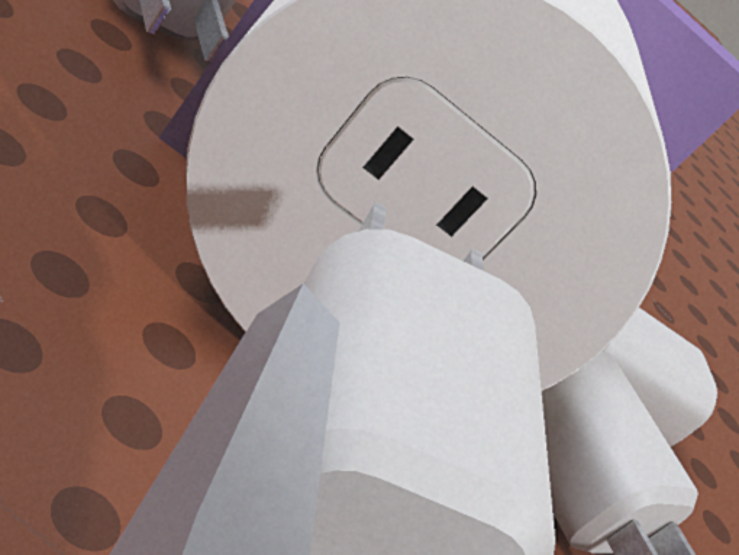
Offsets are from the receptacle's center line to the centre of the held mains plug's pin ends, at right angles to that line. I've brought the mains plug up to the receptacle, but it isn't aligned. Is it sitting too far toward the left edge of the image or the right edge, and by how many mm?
The right edge, 0.7 mm
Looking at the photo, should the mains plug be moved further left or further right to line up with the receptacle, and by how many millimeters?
Further left, 0.7 mm
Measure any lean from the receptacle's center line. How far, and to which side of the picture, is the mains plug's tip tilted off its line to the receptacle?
3° to the left
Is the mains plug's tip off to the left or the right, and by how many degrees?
The left, 3°
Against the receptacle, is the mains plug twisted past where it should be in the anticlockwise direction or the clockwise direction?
anticlockwise
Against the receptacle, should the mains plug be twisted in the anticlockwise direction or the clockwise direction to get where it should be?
clockwise
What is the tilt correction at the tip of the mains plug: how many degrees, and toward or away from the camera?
2° away from the camera
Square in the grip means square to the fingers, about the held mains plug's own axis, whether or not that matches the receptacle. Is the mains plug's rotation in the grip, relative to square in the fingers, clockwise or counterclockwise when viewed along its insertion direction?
Counterclockwise
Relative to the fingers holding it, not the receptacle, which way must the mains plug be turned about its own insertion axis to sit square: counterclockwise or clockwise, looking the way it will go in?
Clockwise
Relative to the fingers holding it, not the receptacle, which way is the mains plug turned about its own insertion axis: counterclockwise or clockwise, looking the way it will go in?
Counterclockwise
